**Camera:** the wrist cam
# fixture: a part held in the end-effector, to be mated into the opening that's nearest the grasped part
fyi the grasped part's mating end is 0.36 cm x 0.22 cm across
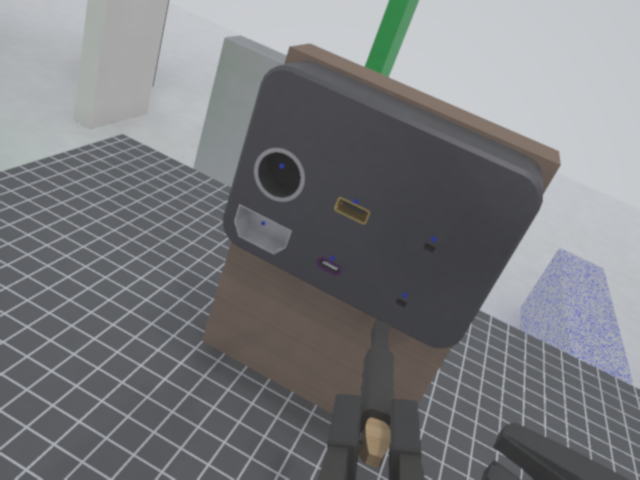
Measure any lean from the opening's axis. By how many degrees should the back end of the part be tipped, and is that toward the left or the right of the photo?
10°, toward the left.
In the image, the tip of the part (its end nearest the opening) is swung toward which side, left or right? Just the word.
left
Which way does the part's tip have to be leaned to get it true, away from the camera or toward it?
Toward
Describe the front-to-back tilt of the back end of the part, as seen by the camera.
Leaning toward the camera
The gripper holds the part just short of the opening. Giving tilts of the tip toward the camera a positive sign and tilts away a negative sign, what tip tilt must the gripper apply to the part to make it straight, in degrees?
+10°
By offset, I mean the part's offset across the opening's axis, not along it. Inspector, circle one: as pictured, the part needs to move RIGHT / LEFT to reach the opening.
Right
